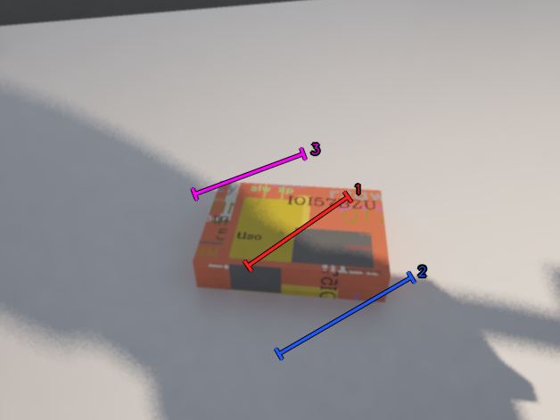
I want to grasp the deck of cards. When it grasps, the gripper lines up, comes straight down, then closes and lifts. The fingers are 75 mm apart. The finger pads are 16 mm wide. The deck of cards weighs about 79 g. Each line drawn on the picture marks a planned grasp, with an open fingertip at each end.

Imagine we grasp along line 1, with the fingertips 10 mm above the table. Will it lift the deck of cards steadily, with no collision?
No
